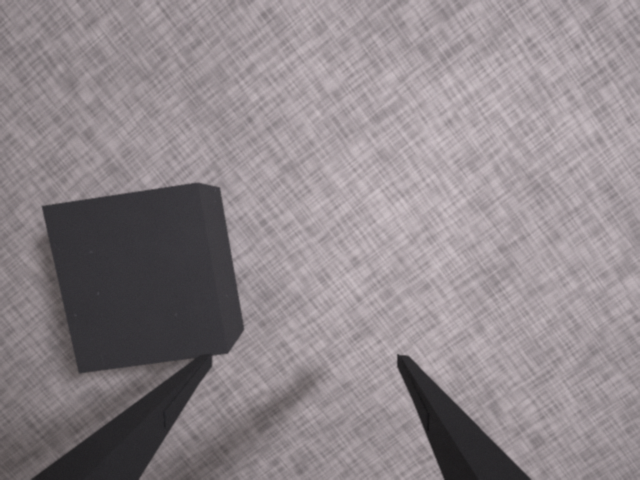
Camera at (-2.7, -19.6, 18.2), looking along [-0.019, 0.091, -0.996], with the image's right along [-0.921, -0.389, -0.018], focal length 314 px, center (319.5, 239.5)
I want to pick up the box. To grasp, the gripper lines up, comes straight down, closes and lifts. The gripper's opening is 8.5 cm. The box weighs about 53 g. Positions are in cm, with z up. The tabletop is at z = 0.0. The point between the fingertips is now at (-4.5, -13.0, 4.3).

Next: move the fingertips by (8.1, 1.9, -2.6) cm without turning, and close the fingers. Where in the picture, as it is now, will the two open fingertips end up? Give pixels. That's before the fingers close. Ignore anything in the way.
(81, 310) and (235, 310)

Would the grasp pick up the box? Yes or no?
Yes
